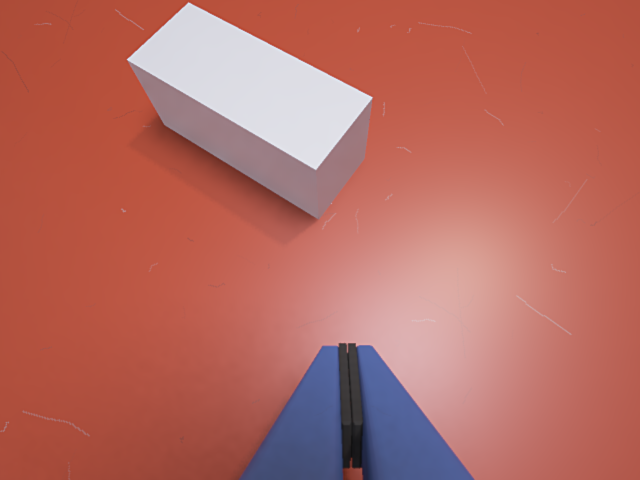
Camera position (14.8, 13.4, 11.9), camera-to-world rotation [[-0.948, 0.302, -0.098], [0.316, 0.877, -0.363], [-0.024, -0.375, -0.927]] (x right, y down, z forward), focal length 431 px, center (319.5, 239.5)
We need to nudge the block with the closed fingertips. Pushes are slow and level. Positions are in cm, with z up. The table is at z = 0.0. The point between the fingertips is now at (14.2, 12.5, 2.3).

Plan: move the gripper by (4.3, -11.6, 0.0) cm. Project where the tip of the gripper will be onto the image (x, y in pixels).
(82, 35)

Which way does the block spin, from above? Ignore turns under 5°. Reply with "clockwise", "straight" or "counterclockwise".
straight
